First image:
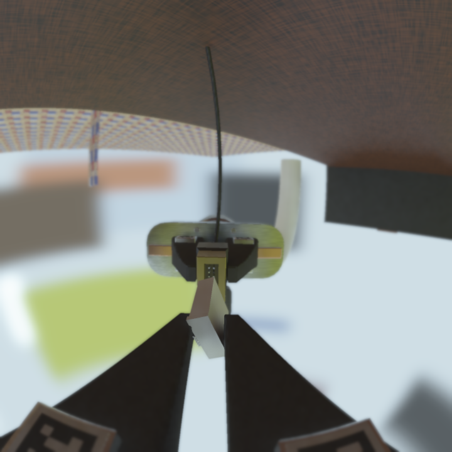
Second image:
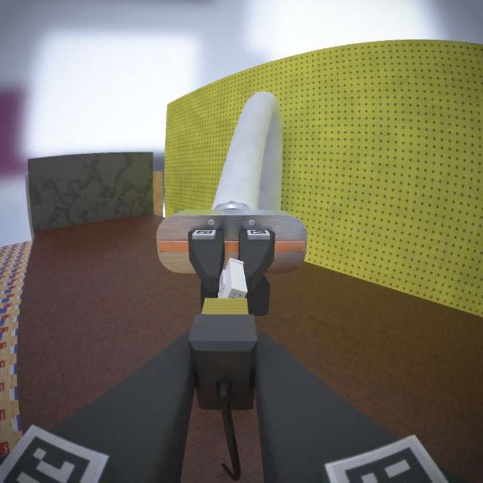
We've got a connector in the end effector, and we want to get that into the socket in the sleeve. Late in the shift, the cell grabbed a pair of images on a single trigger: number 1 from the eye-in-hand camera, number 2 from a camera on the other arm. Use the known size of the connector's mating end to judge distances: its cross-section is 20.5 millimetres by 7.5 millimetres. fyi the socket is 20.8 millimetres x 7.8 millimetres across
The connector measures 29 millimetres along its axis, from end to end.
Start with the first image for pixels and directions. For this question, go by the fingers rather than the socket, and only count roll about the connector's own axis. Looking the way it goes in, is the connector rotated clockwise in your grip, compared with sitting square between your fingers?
No

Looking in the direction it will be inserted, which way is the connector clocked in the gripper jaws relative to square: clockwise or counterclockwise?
Counterclockwise

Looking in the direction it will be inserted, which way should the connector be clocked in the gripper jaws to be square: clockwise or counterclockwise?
Clockwise

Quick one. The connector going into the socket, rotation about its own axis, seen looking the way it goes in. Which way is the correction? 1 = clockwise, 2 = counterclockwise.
1

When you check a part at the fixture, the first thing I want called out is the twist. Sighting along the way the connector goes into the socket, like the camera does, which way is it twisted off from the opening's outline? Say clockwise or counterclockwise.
counterclockwise

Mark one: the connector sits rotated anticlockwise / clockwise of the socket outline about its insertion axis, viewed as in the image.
anticlockwise

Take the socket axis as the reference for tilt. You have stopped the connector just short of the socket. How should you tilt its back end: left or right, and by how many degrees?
Right, 2°

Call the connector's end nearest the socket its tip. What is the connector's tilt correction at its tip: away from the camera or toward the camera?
The tip needs 8° away from the camera.

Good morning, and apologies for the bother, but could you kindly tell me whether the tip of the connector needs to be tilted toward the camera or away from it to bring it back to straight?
Away

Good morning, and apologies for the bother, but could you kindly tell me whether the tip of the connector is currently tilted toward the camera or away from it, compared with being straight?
Toward

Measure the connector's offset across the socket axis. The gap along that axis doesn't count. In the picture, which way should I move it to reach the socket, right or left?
left

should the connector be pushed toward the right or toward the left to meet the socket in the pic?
toward the left
